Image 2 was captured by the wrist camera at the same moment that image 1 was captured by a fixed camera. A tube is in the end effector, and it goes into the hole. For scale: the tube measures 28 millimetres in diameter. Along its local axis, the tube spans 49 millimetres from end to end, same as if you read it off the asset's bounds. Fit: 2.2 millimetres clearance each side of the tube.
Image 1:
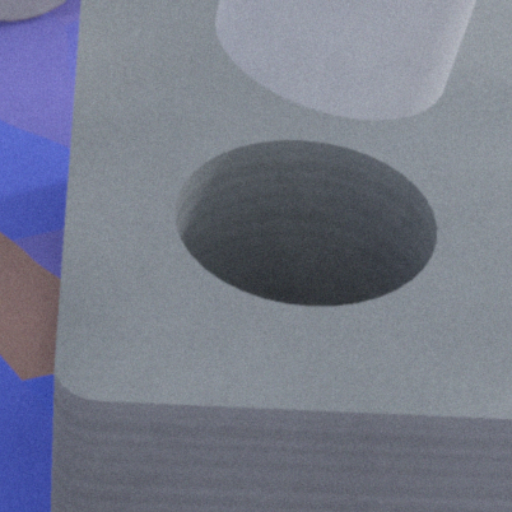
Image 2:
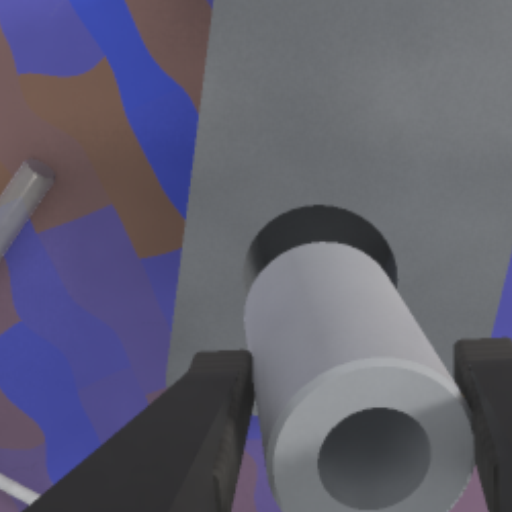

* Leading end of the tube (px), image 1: [331, 48]
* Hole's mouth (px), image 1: [306, 220]
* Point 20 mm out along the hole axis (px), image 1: [322, 87]
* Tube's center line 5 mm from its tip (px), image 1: [343, 13]
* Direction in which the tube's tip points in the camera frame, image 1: [-0.29, 0.74, 0.60]
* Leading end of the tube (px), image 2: [321, 315]
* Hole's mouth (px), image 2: [319, 279]
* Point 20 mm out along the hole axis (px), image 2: [315, 317]
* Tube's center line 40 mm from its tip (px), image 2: [362, 425]
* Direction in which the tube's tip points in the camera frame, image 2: [-0.14, -0.27, 0.95]
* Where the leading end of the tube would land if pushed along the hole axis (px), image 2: [325, 269]
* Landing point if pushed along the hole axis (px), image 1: [312, 208]
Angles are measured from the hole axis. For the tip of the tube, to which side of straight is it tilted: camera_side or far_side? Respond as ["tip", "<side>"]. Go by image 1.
["tip", "camera_side"]
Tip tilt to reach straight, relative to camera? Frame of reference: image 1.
4° away from the camera.
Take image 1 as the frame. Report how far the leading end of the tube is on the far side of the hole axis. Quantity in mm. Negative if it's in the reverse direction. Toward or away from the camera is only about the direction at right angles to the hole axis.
2.4
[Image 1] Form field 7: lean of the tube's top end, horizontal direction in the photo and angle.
Right, 10°
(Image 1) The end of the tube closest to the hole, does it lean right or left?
It leans left.
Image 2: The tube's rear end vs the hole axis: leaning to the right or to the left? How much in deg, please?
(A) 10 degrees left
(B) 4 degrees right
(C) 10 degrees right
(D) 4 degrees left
C
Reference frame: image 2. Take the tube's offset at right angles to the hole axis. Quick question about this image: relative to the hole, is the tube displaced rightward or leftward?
It's displaced rightward.
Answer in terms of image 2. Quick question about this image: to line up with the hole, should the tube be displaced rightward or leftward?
It should be displaced leftward.
